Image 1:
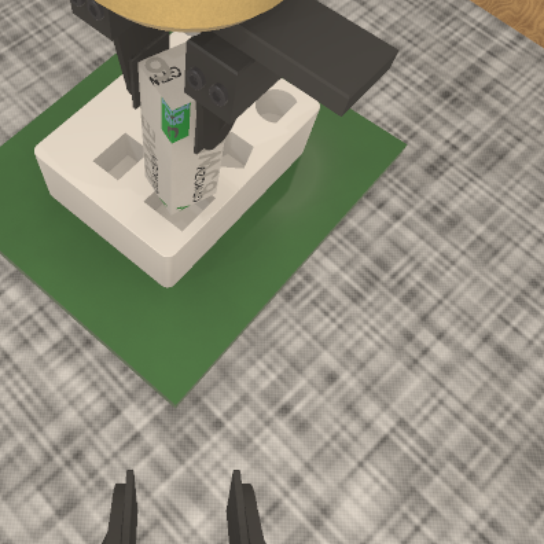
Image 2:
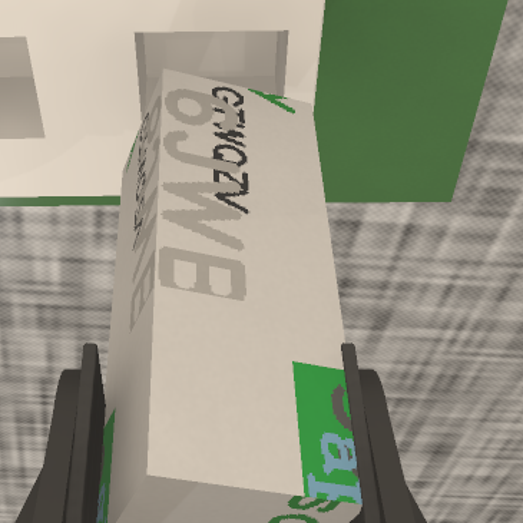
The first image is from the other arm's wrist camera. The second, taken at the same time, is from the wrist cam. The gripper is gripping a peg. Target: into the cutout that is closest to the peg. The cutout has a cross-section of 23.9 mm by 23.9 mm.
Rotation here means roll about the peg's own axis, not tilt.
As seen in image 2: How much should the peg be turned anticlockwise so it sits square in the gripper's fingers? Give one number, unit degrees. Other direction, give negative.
18

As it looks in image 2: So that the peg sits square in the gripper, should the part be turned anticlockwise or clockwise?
Anticlockwise

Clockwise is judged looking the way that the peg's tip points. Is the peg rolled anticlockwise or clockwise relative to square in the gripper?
Clockwise

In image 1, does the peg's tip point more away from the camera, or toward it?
Away
